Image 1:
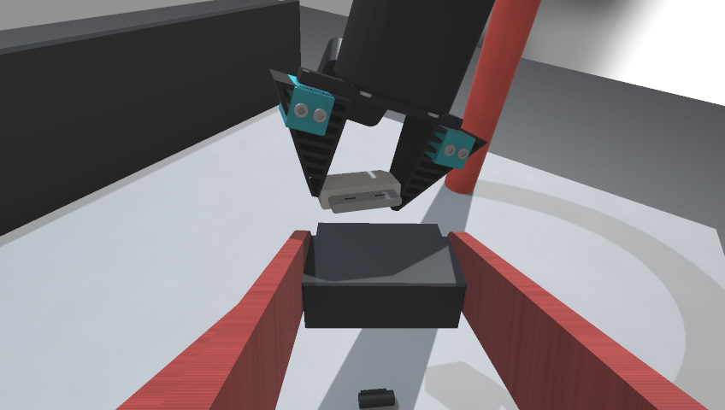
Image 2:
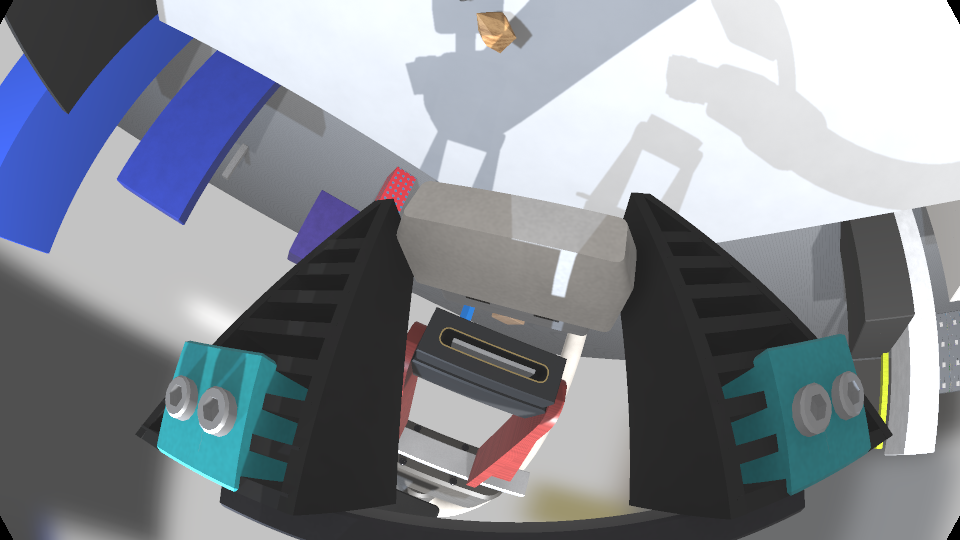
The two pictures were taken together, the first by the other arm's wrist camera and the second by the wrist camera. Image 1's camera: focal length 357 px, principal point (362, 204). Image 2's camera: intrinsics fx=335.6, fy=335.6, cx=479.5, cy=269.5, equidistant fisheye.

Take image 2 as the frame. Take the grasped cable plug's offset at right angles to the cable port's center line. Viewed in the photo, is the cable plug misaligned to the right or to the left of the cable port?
Left
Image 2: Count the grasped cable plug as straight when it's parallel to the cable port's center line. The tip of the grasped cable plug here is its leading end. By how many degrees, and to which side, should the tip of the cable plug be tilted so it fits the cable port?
14.4° to the left
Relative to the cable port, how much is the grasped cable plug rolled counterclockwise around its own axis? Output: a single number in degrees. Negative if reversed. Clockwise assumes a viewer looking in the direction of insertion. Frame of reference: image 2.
0.1
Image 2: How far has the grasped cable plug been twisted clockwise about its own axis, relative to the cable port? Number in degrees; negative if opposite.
-0.1
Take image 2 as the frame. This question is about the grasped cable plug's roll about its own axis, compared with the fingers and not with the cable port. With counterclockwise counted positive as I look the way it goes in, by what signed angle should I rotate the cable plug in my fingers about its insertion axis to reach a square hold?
17.6°
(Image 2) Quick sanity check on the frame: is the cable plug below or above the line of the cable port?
Above
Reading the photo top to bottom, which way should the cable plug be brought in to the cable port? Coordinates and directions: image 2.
Toward the bottom
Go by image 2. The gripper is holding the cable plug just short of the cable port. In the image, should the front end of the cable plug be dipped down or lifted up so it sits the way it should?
up
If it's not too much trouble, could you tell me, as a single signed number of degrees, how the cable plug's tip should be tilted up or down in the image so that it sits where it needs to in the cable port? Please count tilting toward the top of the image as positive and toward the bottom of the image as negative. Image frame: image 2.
+5.9°
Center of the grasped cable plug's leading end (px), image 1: (368, 205)
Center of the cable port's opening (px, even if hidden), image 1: (377, 239)
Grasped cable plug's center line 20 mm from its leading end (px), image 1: (356, 188)
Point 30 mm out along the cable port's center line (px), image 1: (373, 203)
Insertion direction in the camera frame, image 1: [0.01, 0.48, -0.88]
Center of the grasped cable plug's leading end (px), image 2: (514, 309)
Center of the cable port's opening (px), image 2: (494, 355)
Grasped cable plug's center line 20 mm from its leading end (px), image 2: (513, 256)
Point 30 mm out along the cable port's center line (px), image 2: (520, 323)
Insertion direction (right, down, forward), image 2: [-0.16, 0.48, 0.86]
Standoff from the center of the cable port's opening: 32 mm
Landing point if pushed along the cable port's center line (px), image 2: (489, 347)
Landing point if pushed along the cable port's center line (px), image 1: (370, 243)
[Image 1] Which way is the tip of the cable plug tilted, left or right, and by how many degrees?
Right, 15.6 degrees
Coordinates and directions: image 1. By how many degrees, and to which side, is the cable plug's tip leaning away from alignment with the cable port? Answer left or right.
15.6 degrees, right
